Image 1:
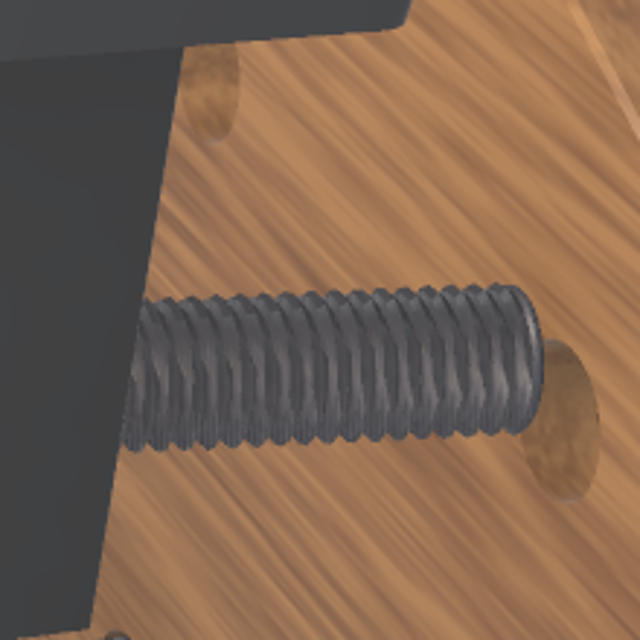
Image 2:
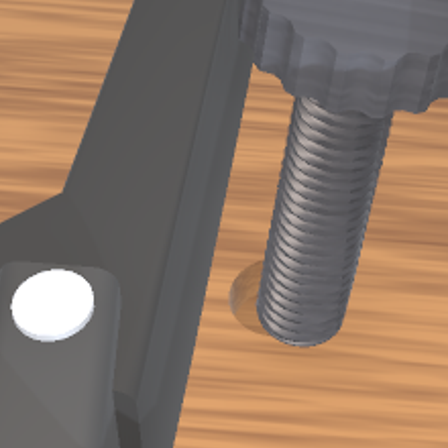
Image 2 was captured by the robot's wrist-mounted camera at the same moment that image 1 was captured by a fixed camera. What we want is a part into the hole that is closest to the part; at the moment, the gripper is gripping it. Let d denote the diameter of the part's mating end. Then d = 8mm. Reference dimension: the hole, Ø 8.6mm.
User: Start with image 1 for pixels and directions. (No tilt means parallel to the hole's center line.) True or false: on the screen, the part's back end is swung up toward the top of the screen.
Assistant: True
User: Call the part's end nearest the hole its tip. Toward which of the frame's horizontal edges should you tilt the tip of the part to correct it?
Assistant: Toward the top edge
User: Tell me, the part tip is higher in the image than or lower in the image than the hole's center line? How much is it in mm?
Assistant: higher, 3.5 mm
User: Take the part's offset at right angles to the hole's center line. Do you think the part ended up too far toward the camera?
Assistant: No
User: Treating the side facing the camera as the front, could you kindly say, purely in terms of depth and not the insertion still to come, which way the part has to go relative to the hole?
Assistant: Toward the front
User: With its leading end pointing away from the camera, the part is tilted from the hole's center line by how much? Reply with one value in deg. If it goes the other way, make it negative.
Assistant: -7
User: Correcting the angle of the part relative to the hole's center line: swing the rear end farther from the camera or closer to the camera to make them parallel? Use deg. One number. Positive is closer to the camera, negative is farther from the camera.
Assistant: 7
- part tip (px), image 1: (518, 358)
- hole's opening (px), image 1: (558, 421)
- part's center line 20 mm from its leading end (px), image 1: (149, 375)
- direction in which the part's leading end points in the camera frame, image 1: [0.95, -0.03, 0.32]
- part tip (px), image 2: (300, 311)
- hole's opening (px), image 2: (277, 296)
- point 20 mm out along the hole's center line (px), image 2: (272, 142)
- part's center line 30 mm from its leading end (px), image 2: (351, 71)
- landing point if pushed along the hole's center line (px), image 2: (300, 322)
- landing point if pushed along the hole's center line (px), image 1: (544, 355)
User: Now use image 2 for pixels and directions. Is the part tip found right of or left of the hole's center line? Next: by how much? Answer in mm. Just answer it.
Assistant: right, 2.0 mm
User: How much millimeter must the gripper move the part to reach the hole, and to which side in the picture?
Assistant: 2.0 mm to the left
